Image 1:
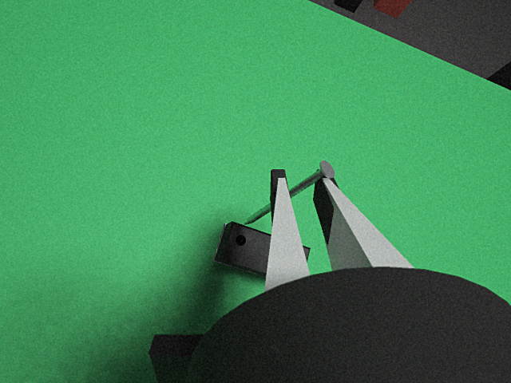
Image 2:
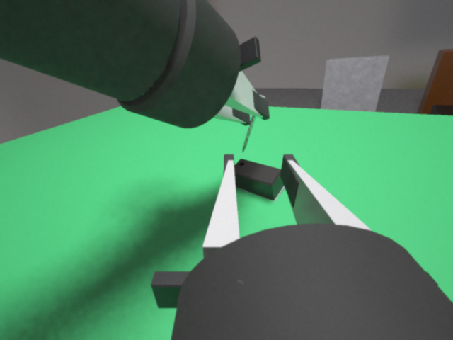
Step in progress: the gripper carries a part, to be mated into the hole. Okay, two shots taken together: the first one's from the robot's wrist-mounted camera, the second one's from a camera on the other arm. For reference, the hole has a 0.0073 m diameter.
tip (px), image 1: (244, 224)
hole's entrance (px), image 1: (240, 240)
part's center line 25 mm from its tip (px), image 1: (268, 208)
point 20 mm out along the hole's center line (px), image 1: (247, 239)
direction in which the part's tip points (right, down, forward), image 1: [-0.60, 0.45, 0.66]
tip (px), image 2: (242, 152)
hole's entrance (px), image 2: (241, 164)
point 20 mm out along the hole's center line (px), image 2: (238, 151)
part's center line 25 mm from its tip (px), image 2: (248, 134)
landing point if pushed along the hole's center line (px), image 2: (244, 158)
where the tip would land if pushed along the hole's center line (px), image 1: (241, 225)

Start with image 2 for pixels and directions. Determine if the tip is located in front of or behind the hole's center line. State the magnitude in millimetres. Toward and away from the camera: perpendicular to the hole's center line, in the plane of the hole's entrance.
9.0 mm behind

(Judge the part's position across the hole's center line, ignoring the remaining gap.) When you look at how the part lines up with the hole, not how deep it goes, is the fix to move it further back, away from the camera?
No

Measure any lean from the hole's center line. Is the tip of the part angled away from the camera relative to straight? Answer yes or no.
no
